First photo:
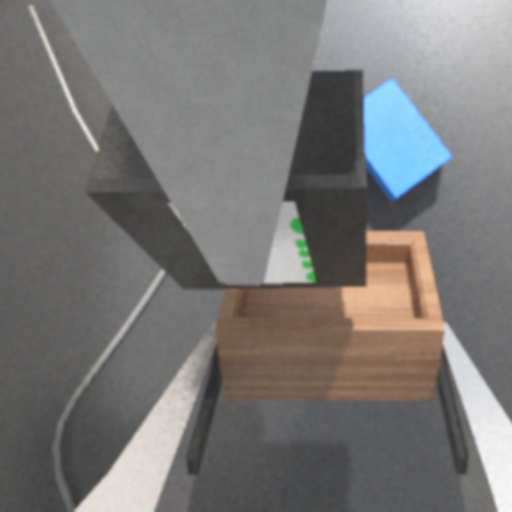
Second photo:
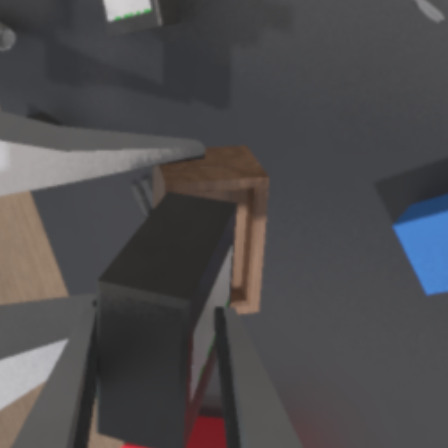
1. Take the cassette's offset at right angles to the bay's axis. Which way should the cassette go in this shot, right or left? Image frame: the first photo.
It should go right.
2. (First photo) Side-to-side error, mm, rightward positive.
-11.6 mm
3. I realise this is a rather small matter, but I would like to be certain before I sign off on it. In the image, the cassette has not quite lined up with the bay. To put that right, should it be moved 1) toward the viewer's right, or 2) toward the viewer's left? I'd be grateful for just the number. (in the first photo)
1
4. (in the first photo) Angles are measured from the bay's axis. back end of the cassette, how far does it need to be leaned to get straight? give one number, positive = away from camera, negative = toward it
+28°
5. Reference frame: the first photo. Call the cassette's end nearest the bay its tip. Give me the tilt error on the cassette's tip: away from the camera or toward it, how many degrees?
Away from the camera, 28°
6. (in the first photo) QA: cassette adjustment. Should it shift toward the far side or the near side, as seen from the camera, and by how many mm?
Far side, 8.1 mm
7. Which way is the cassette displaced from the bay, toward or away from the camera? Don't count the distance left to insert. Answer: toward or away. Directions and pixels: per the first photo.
toward
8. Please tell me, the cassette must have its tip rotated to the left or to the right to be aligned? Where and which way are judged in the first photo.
To the left.
